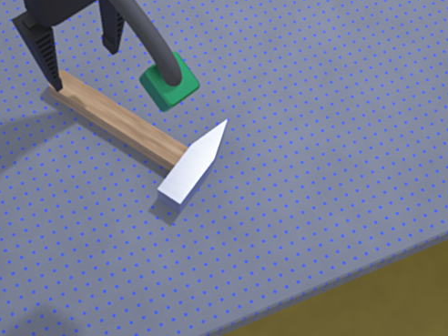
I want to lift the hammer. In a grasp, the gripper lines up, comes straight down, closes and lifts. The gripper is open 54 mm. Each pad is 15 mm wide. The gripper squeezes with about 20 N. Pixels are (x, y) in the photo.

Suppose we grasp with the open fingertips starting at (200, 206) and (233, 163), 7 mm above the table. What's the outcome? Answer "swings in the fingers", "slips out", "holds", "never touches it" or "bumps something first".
never touches it
